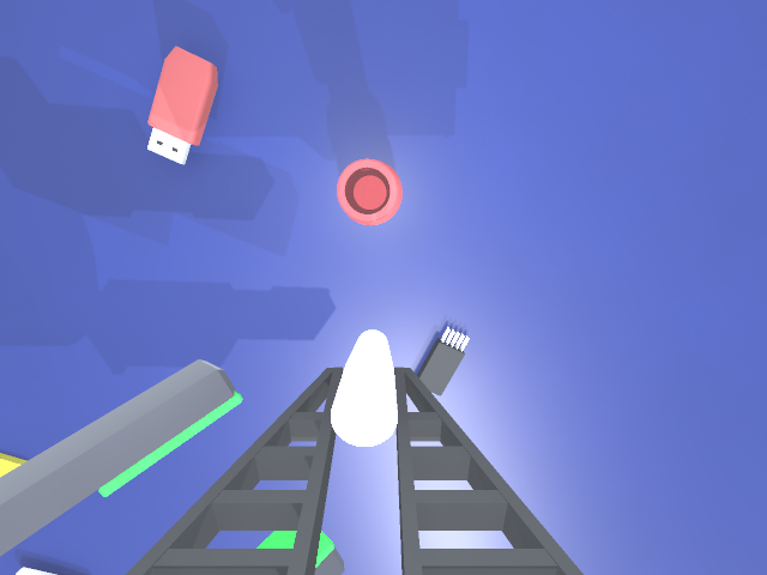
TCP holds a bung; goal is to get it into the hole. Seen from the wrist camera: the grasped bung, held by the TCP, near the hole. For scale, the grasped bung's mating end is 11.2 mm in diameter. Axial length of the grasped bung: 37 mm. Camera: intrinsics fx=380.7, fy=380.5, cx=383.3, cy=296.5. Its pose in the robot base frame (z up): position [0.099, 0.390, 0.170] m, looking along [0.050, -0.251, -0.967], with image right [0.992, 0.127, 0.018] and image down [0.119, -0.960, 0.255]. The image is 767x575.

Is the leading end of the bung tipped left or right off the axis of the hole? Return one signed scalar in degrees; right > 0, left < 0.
1.6
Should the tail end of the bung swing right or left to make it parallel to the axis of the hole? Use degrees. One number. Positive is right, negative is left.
1.6
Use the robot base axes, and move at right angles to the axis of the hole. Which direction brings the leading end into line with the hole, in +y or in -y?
+y
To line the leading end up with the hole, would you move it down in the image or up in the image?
Up
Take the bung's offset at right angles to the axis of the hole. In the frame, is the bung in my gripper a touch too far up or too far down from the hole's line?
down
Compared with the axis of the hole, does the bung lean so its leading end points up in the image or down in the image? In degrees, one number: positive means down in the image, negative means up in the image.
1.9
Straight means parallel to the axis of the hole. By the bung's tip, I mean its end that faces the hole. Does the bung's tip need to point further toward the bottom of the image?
No
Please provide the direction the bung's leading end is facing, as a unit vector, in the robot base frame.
[0.03, -0.03, -1.00]
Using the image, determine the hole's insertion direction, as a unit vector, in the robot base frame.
[0.00, 0.00, -1.00]
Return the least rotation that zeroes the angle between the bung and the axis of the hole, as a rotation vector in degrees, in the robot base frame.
[2, 2, 0]
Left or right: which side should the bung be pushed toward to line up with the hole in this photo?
left
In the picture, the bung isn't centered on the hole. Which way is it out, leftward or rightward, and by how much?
Rightward, 1 mm
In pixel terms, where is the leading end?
(372, 344)
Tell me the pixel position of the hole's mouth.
(367, 191)
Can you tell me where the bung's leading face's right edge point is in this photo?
(388, 344)
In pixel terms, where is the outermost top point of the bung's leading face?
(372, 329)
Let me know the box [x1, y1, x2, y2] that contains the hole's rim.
[344, 167, 389, 214]
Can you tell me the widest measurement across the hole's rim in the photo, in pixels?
47 px
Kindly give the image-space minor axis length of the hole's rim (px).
45 px
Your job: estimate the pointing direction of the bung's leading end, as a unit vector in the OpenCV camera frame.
[0.01, -0.22, 0.97]
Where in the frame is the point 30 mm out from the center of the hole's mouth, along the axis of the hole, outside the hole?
(363, 188)
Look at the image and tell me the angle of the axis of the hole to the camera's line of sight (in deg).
1.5°
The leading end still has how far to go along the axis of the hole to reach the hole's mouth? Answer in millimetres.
Unclear from nearly end-on: about 0 to 11 mm. A side view would settle it.
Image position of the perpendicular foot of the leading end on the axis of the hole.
(367, 191)
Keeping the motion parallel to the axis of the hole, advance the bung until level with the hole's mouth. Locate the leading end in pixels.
(372, 340)
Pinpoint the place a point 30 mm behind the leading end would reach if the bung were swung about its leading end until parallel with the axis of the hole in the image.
(370, 402)
